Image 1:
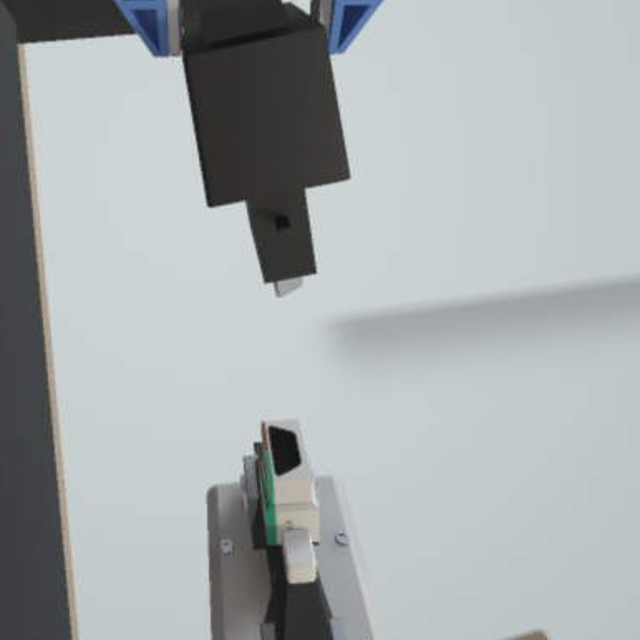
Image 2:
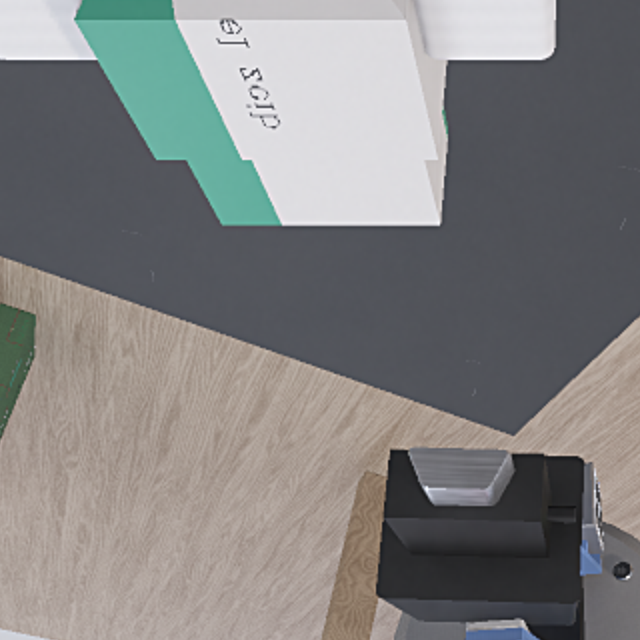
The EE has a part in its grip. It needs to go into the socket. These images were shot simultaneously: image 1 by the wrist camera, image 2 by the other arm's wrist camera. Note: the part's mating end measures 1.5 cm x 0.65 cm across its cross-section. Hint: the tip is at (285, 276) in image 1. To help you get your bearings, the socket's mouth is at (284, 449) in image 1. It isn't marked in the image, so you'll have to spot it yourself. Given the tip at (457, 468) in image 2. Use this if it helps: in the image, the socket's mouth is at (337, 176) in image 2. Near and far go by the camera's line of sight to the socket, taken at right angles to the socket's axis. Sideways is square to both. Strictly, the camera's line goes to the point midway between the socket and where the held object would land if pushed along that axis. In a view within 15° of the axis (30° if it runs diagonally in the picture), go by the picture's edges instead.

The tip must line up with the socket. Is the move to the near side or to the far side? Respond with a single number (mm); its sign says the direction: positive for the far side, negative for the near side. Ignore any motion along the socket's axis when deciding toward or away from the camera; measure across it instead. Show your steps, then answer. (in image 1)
Image 1: tip at (285, 276), socket at (284, 449)
Image 2: tip at (457, 468), socket at (337, 176)
Let g be the gap along the axis, d the offset away from image 1's camera, and s the offset to the right in image 1
s ≈ 1.7 mm
In image 1 it looks 35.5 mm out along the axis: 0.64 g + 0.77 d - 0.01 s = 35.5
In image 2 it looks 42.2 mm out along the axis: 0.69 g - 0.18 d + 0.7 s = 42.2
Solving: g = 58.7 mm, d = -2.7 mm
Answer: 2.7

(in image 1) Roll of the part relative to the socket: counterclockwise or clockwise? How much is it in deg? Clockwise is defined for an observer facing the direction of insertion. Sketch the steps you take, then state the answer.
Across its tip, its midline runs from (272, 279) to (298, 274)
Matched to the socket, that would run from (272, 279) to (299, 274)
So it's rolled about 2° counterclockwise
Answer: 2° counterclockwise

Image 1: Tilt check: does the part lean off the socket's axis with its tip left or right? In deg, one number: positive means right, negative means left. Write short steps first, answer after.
Tip at (285, 276)
50 mm back along its center line: (249, 65)
If it were straight, that would be at (278, 61)
The difference has a component of 29.4 px left
At about 5.19 px/mm, that's 29.4 / 5.19 = 5.7 mm
Its tail end leans asin(5.7 / 50) = 7° that way, so its tip points right
Answer: 7
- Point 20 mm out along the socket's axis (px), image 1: (282, 394)
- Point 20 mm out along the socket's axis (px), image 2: (384, 304)
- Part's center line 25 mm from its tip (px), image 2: (478, 517)
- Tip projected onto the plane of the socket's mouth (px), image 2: (363, 188)
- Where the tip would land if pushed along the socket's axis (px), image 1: (291, 456)
